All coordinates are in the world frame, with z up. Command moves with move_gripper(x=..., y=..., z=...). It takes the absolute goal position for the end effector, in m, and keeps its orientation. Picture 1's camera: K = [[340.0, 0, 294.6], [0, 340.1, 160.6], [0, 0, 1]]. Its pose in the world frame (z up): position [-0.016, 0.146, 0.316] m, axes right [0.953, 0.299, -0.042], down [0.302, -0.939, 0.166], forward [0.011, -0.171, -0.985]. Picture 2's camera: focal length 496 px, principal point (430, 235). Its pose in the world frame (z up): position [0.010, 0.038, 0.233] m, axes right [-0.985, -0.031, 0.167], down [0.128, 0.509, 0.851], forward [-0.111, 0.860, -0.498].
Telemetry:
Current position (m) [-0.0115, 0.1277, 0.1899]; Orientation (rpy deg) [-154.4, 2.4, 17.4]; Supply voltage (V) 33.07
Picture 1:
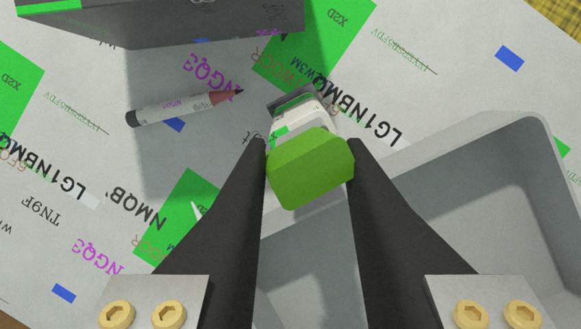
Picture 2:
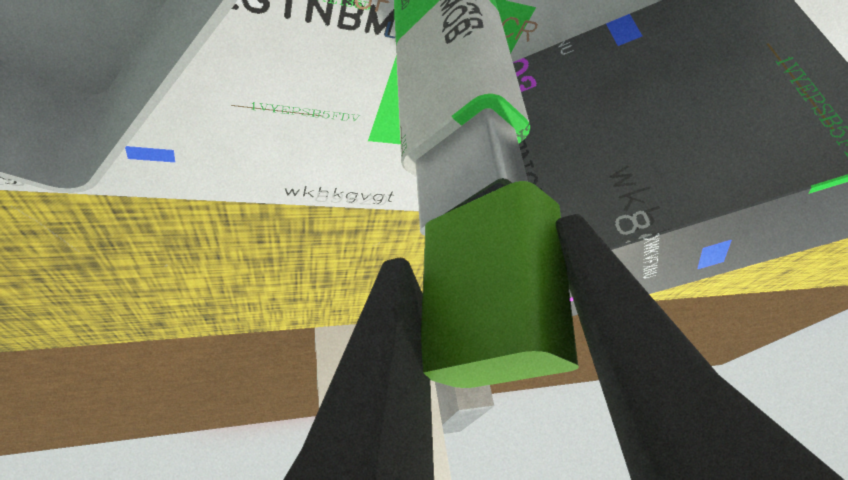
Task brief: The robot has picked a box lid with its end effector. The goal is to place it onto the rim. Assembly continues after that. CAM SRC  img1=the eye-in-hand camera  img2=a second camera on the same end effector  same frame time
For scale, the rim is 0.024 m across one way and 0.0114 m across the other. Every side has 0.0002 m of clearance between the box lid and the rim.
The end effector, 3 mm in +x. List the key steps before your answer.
Now at [-0.0115, 0.1277, 0.1899]
Move by [0.0030, 0.0000, 0.0000]
x: -0.0115 + 0.0030 = -0.0085
y: 0.1277 + 0.0000 = 0.1277
z: 0.1899 + 0.0000 = 0.1899
So: move_gripper(x=-0.0085, y=0.1277, z=0.1899)
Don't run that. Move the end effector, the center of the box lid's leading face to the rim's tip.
move_gripper(x=-0.0091, y=0.1305, z=0.1877)
